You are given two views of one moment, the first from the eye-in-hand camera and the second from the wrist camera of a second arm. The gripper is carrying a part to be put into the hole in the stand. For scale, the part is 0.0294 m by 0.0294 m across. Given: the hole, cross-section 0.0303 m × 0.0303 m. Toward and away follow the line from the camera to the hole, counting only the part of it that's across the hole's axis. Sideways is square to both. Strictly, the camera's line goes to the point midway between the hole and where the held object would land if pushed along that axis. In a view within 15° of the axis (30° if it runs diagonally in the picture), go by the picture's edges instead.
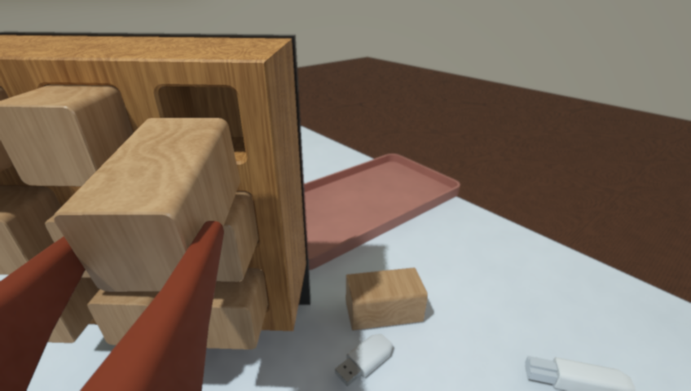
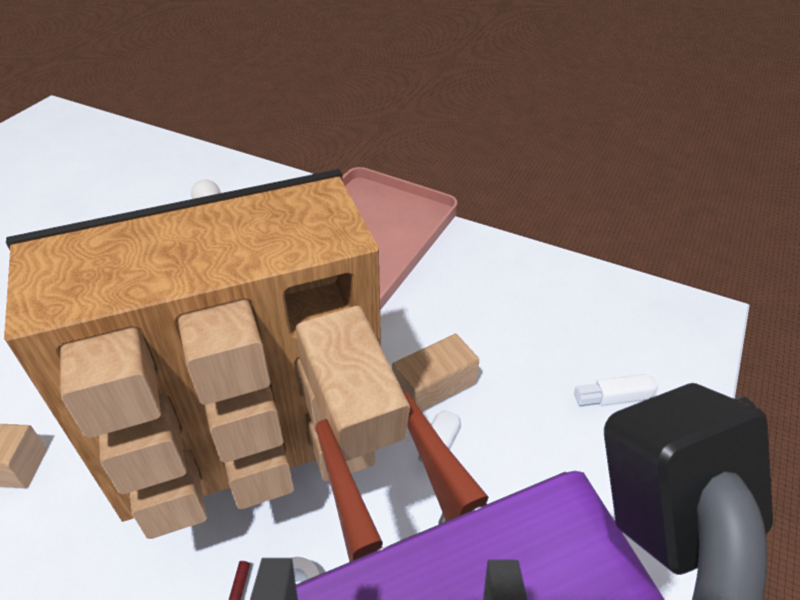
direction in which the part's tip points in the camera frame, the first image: [-0.01, -0.61, 0.79]
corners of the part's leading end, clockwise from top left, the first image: (144, 118), (226, 118), (240, 184), (168, 185)
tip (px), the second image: (329, 333)
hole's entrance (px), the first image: (202, 126)
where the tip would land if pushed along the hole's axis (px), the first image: (206, 143)
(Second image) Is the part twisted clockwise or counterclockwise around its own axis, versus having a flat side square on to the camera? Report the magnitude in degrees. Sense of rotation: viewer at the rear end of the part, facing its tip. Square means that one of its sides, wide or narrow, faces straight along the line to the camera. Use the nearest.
clockwise, 12°
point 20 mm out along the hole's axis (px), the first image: (181, 146)
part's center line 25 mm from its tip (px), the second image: (349, 379)
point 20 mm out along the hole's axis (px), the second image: (334, 338)
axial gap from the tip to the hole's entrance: 10.9 mm
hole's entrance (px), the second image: (321, 306)
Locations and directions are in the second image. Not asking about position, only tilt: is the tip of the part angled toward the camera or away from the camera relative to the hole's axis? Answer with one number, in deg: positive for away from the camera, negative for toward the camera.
-7
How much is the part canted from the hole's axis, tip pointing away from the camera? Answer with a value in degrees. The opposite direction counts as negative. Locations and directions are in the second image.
-7
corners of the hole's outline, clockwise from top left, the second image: (283, 290), (352, 272), (355, 321), (292, 338)
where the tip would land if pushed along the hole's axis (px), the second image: (322, 317)
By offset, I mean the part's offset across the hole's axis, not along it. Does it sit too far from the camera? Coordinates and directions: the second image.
Yes.
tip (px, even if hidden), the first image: (195, 154)
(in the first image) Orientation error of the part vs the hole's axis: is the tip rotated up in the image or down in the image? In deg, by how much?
up, 7°
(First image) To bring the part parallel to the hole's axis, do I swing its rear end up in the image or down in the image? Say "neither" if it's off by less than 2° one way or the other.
up
